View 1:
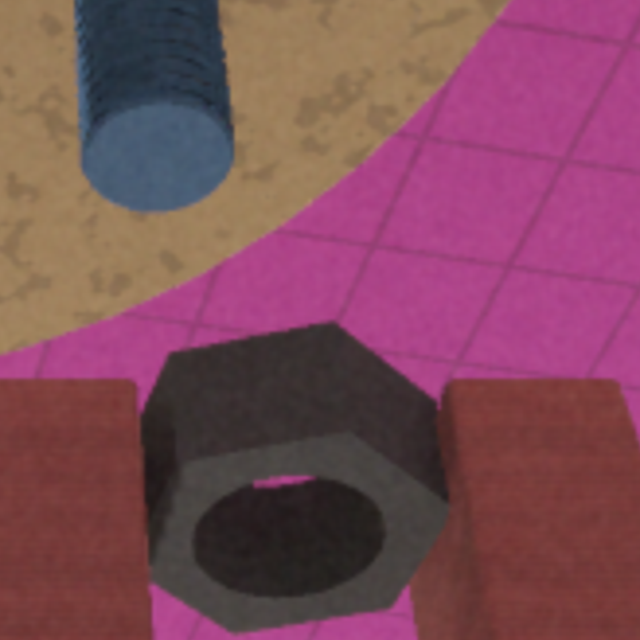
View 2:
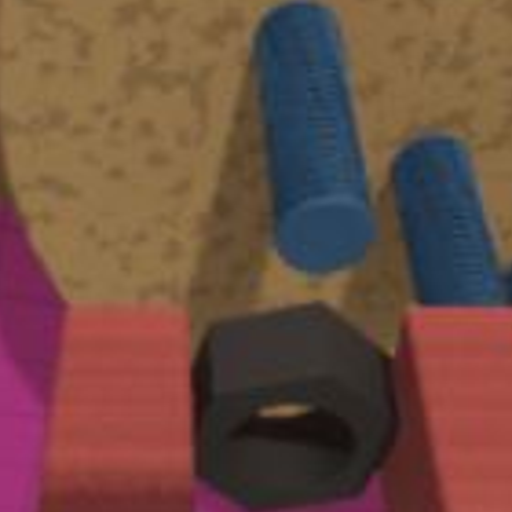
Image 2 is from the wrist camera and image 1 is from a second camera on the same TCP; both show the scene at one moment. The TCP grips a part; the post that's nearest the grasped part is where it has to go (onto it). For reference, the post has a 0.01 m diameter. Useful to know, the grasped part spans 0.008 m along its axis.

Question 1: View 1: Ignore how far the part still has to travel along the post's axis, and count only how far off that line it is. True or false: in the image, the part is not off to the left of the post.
True

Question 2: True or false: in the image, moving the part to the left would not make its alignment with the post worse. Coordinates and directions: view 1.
True

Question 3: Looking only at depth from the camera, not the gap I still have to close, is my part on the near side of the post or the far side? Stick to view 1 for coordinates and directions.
It's on the far side.
